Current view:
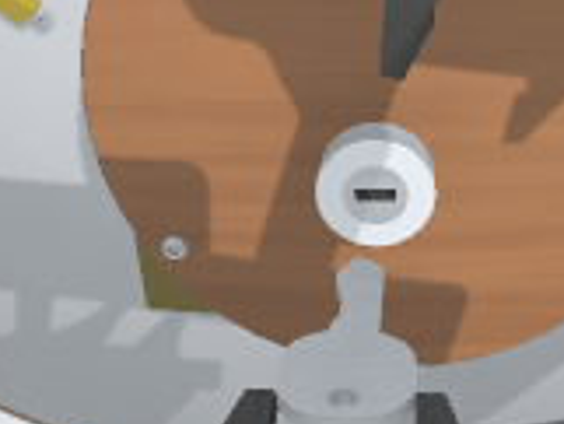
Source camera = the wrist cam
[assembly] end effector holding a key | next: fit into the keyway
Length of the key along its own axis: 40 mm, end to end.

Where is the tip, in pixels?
(361, 263)
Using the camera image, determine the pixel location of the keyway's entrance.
(375, 195)
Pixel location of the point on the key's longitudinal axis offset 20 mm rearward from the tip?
(352, 333)
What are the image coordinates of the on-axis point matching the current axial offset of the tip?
(368, 278)
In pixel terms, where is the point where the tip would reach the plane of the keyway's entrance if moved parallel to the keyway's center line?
(369, 182)
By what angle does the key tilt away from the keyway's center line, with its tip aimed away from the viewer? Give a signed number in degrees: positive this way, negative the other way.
0
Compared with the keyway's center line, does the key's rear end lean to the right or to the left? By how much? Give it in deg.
Left, 1°
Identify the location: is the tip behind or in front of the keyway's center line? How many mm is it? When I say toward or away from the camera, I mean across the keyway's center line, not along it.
In front, 2.9 mm
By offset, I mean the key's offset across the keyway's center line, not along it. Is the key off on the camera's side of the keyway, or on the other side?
the camera's side
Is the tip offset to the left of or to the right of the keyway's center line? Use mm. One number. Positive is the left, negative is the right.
1.4
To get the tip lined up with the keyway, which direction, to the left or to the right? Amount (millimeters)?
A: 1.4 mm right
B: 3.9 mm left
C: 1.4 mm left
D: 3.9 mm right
A
